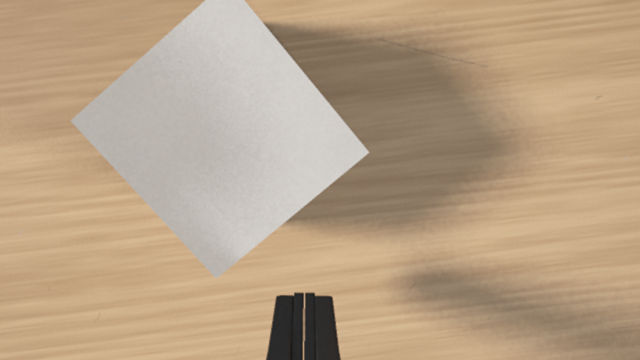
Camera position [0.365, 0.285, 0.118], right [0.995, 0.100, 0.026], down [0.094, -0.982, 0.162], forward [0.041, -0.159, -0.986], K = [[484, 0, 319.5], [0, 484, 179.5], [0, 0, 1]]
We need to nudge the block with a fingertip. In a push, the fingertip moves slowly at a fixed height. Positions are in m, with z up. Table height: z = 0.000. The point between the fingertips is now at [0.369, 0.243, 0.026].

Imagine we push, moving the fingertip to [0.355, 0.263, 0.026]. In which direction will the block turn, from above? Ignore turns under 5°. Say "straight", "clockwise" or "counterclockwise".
clockwise
